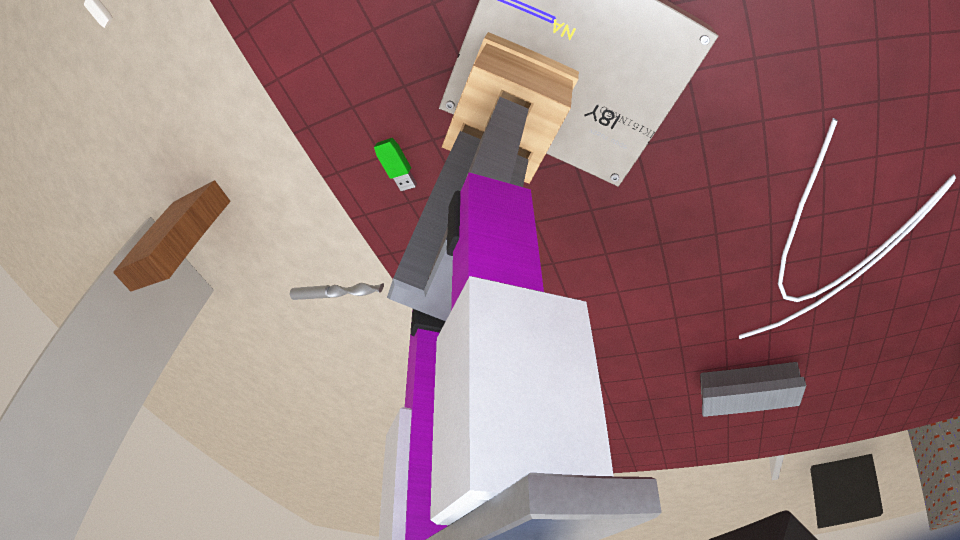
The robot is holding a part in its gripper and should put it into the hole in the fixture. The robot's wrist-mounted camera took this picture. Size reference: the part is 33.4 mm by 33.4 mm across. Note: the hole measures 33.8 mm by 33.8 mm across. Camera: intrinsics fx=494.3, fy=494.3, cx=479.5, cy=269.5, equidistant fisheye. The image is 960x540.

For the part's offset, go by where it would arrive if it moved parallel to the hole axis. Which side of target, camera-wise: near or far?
Near.

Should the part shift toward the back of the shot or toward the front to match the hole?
Toward the back
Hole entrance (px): (503, 128)
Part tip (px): (500, 132)
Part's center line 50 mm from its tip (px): (478, 197)
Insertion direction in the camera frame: [0.19, -0.69, 0.70]
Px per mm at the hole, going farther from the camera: 1.9
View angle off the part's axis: 30°
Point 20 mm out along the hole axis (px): (496, 149)
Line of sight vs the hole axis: 29°
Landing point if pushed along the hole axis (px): (503, 123)
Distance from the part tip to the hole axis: 2.7 mm
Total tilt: 0°
